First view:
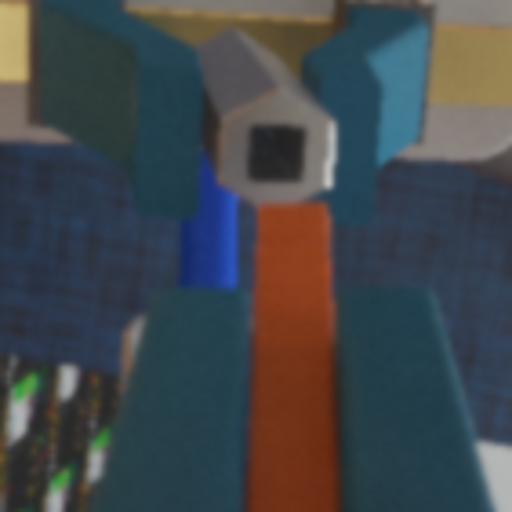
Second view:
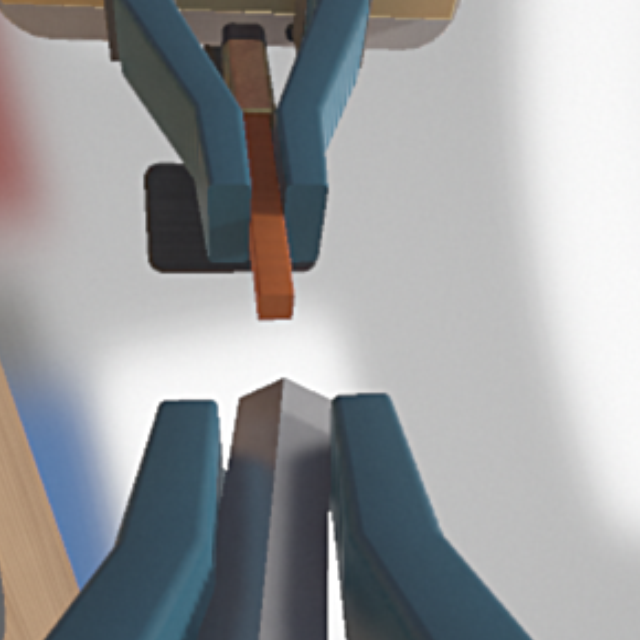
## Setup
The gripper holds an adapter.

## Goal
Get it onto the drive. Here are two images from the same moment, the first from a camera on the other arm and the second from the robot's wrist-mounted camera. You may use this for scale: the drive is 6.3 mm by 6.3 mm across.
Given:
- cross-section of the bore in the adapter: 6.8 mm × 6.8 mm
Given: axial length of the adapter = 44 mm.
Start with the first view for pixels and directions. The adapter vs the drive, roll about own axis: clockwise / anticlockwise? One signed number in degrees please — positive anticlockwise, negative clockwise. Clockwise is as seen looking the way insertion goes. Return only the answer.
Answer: +5
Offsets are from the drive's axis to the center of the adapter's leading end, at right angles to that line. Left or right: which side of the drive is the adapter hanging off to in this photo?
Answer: left
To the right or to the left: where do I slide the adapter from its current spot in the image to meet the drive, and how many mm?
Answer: To the right, 1.8 mm
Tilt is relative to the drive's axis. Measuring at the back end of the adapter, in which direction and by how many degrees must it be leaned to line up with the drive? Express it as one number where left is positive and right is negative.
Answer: -9°
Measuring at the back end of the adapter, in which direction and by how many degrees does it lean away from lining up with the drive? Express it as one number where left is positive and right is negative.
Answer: +9°
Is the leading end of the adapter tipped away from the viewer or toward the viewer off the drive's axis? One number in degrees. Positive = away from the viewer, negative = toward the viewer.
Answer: -14
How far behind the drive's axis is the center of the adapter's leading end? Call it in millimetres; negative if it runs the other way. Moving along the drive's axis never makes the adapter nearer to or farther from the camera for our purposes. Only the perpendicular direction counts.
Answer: +8.0
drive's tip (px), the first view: (292,232)
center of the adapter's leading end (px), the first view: (276,153)
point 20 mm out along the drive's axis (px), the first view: (292,131)
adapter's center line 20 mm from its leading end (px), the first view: (252,115)
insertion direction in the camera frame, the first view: [0.00, 0.60, -0.80]
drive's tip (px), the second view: (275,307)
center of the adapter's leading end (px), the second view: (285,418)
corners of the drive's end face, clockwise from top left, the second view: (258,295), (295,294), (292,320), (257,320)
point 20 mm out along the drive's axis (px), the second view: (287,398)
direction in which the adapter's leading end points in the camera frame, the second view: [0.04, -0.64, 0.77]
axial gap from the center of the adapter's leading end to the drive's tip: 29.8 mm
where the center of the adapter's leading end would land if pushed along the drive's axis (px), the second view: (267,274)
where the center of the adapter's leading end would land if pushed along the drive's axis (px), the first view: (273,303)
